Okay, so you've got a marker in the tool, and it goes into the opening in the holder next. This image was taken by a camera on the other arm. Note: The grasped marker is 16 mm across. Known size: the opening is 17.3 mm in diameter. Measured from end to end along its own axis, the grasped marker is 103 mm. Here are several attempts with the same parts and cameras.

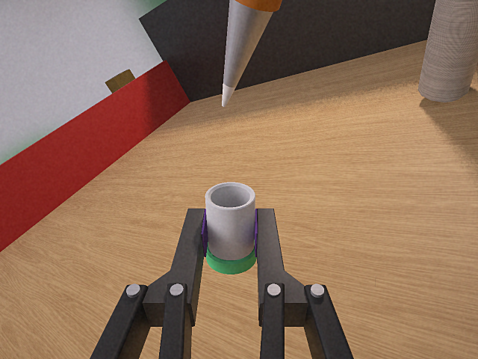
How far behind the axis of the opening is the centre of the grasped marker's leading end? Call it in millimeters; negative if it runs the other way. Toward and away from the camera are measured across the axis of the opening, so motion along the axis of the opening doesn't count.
-2.3

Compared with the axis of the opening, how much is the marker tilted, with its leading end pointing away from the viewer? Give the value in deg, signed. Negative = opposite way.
16

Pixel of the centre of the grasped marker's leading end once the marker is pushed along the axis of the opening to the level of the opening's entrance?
x=226, y=197

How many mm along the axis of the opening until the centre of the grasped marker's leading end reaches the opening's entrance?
40.5 mm

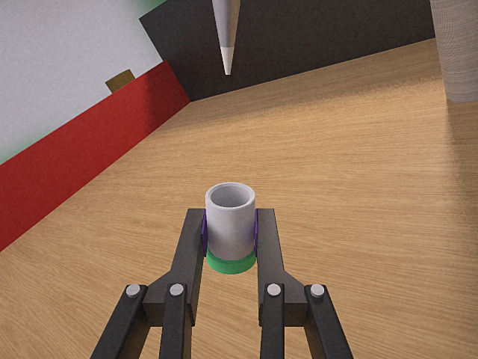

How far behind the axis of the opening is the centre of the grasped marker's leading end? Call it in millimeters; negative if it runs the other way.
0.0

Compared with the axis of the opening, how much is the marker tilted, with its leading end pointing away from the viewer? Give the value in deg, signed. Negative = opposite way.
0

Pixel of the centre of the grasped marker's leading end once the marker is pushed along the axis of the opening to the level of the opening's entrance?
x=230, y=194

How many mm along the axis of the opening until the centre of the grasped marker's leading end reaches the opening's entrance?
51.1 mm

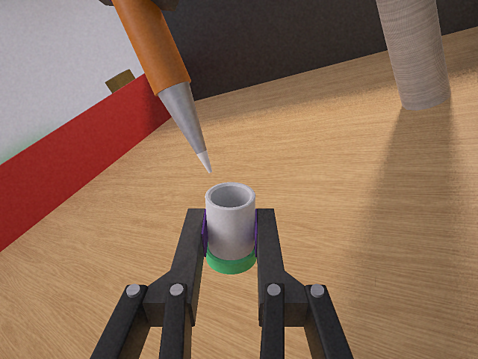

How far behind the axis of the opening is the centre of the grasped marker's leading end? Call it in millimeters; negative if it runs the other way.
4.6

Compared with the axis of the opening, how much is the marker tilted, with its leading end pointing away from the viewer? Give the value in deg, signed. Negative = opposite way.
-22

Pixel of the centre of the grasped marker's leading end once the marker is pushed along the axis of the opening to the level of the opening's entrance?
x=211, y=189

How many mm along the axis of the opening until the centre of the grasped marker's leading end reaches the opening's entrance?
8.8 mm

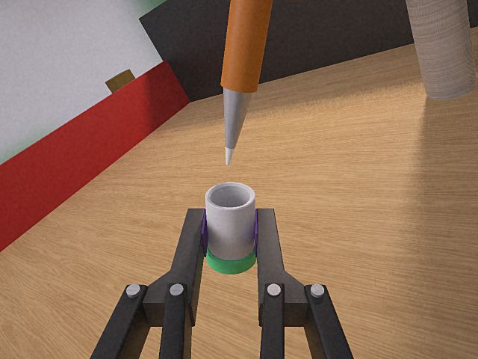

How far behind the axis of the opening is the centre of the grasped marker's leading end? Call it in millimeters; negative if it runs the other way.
22.8

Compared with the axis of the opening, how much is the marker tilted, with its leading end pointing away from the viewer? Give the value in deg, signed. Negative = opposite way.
-1

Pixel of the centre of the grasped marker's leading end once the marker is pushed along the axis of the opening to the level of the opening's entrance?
x=227, y=169

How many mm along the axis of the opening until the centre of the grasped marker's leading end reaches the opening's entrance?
2.6 mm

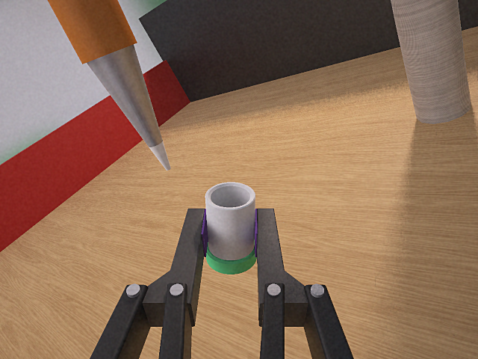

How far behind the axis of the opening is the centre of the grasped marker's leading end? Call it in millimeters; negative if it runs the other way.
-23.1

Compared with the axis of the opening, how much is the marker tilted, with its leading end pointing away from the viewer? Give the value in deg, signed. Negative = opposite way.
-6

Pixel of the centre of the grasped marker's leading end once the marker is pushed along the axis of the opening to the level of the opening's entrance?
x=176, y=233

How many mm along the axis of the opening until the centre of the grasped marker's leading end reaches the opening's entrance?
26.9 mm

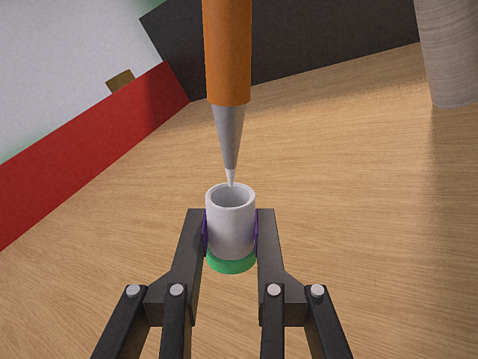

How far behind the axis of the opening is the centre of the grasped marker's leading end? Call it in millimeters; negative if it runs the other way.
-0.1

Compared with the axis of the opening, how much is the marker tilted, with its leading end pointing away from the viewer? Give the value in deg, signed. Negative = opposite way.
0

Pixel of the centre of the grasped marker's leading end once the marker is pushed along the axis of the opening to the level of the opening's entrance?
x=231, y=194

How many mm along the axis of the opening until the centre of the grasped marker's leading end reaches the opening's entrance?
4.3 mm

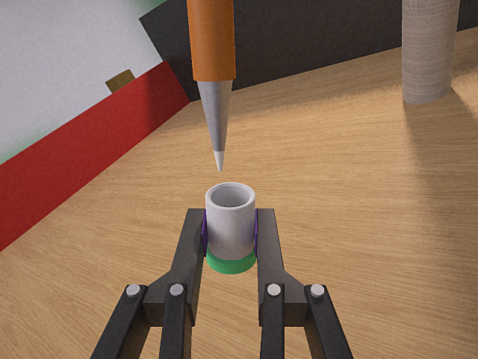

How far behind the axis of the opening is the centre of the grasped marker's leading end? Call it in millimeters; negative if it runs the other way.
2.9

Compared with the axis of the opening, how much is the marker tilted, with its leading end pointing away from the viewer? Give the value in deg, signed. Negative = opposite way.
-7

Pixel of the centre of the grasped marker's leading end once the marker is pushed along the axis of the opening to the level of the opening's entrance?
x=221, y=191

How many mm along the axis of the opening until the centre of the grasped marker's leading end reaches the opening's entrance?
10.3 mm

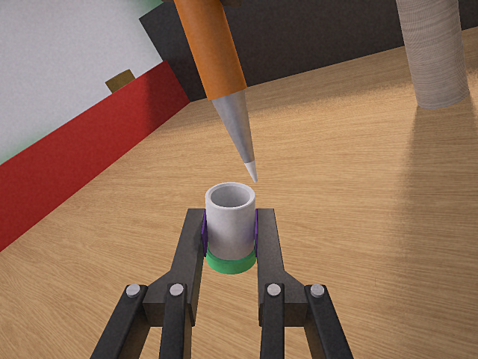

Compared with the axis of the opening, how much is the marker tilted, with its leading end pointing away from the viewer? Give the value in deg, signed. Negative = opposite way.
-13

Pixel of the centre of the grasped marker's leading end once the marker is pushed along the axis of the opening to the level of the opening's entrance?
x=255, y=194

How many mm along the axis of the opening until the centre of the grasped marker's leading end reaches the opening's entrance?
6.7 mm
